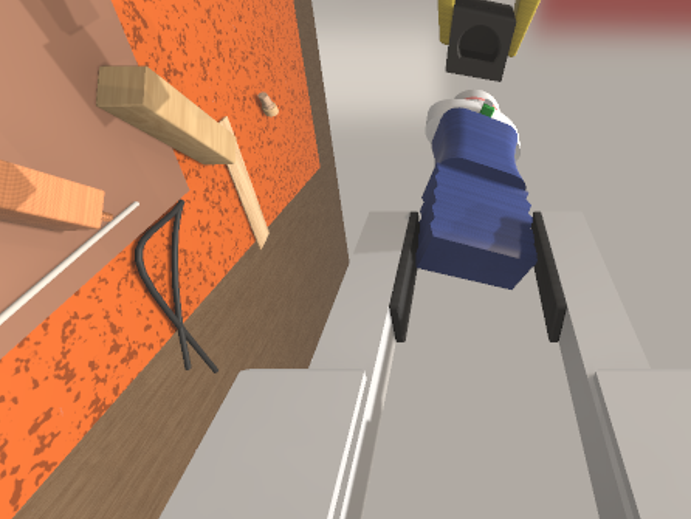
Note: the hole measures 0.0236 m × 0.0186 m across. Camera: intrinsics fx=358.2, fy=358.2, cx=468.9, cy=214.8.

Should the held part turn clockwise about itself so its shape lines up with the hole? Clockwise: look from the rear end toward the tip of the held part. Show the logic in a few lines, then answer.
Across its tip, its midline runs from (450, 104) to (495, 120)
Matched to the hole, that would run from (449, 108) to (497, 116)
So it's rolled about 12° clockwise
So: No
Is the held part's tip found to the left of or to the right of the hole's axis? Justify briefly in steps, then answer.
Tip at (473, 112), hole at (479, 48)
Gap along the axis ≈ 68.4 mm
Pushed straight in, it lands at (472, 52)
Its miss has a component of 6.6 px to the left
Scale that way ≈ 1.72 px/mm
Offset = 6.6 / 1.72 = 3.8 mm
So: Left
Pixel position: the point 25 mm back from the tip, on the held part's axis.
(474, 144)
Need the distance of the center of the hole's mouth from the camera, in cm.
23.0 cm
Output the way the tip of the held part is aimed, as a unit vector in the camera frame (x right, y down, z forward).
[0.00, -0.72, 0.70]
